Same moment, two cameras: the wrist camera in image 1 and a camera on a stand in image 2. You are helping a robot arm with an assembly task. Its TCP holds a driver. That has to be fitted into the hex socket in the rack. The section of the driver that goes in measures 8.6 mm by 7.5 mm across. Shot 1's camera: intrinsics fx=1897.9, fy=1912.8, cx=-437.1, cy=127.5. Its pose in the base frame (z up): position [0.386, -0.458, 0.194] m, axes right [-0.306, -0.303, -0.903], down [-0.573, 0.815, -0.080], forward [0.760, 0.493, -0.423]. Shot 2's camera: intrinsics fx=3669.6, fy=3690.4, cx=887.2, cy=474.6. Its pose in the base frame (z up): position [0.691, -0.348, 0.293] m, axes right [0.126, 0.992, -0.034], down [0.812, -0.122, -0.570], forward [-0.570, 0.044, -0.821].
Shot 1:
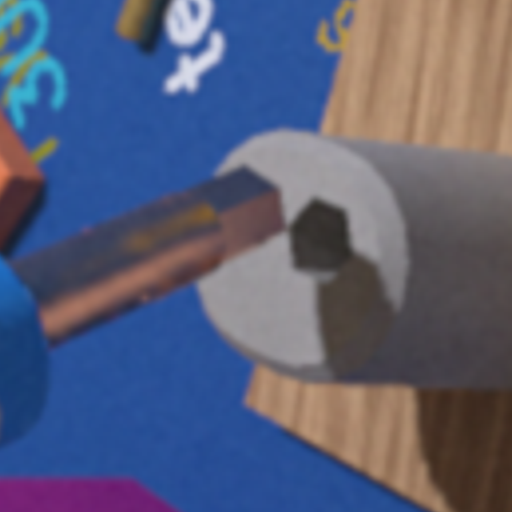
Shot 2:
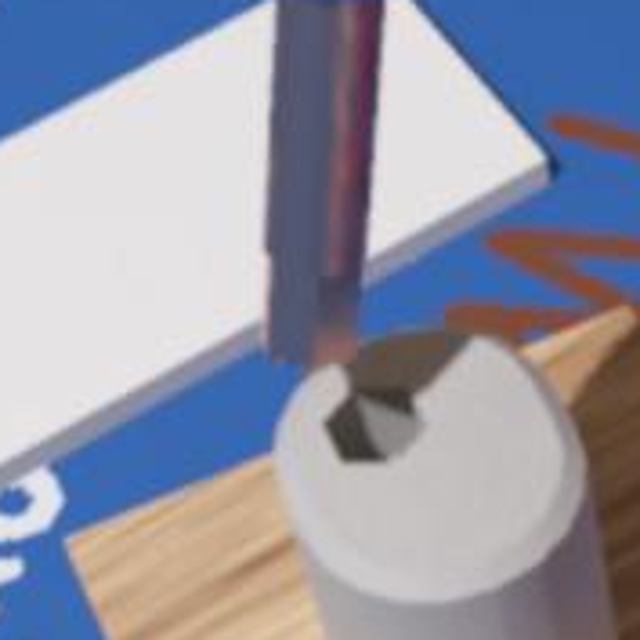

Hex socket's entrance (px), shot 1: (319,240)
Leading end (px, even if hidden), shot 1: (254,204)
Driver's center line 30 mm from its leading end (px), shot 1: (43,300)
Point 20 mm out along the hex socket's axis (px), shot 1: (169,228)
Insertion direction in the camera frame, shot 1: [0.90, 0.08, 0.42]
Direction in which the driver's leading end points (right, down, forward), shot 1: [0.82, -0.26, 0.50]
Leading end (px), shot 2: (308,346)
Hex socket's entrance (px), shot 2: (374,425)
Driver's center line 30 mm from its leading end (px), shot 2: (328,31)
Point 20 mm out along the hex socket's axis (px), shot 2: (337,279)
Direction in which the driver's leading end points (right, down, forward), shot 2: [-0.15, 0.79, 0.59]
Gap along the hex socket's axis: 11 mm
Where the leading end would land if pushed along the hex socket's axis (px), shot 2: (330,428)
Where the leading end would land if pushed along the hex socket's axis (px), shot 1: (339,212)

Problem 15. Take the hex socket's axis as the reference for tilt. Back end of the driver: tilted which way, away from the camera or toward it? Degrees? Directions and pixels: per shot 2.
Away from the camera, 15°

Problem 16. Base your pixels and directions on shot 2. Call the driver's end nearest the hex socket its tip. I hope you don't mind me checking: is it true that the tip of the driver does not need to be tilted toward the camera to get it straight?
Yes

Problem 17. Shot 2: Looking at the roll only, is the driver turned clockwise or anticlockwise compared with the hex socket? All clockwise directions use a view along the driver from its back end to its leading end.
Clockwise

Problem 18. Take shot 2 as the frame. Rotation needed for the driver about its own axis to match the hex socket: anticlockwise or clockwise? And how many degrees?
Anticlockwise, 16°

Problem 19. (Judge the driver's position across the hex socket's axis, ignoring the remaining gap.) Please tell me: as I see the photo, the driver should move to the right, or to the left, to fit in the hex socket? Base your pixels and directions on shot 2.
To the right

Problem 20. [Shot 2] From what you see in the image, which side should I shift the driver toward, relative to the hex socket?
The right
